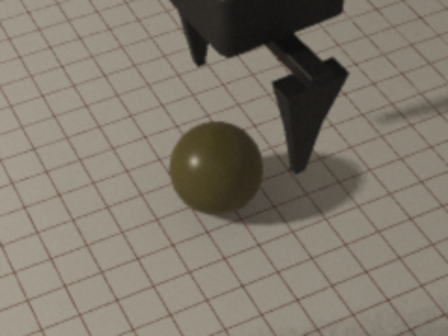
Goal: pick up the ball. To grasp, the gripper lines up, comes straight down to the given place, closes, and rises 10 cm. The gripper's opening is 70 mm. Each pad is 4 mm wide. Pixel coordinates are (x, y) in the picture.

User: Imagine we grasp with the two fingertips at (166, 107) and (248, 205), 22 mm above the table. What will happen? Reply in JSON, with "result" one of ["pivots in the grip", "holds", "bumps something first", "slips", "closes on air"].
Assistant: {"result": "holds"}
